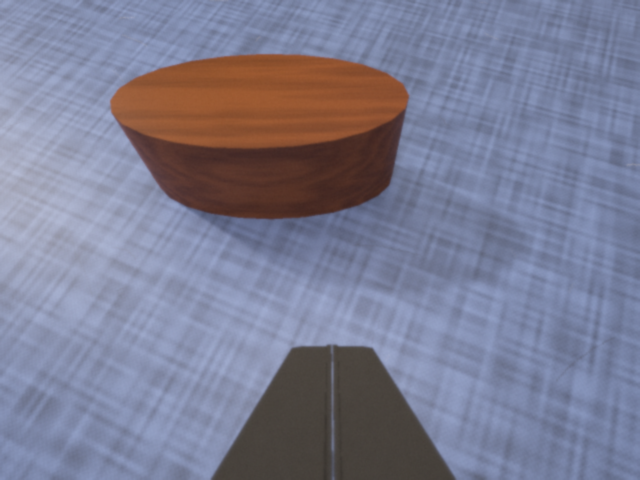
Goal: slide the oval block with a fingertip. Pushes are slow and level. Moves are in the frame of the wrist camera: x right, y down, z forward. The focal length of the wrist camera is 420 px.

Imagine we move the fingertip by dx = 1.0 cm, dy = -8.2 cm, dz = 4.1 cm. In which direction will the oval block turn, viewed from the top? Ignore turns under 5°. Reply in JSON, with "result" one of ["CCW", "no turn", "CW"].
{"result": "CCW"}

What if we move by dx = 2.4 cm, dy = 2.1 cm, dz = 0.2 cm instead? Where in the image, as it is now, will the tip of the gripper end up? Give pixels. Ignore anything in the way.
[442, 447]

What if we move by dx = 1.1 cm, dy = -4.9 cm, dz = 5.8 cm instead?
[359, 168]
